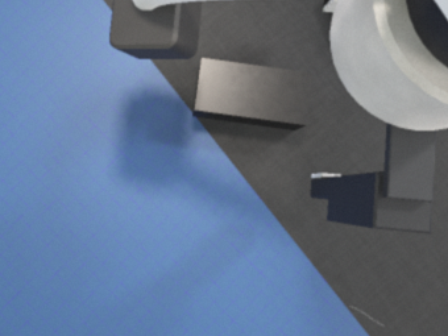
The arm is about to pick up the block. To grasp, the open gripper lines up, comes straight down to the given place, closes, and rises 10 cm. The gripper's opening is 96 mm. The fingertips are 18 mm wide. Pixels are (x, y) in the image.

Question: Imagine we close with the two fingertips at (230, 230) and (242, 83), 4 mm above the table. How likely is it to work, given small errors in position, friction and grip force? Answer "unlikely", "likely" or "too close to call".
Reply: unlikely
